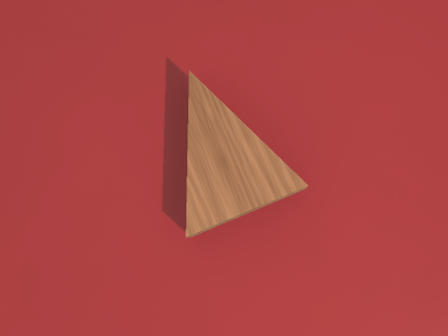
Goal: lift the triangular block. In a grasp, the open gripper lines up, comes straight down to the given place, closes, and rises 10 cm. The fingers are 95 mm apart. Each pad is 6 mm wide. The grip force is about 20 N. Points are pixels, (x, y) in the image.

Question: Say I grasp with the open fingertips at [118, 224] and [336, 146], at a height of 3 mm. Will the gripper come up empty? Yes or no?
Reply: No
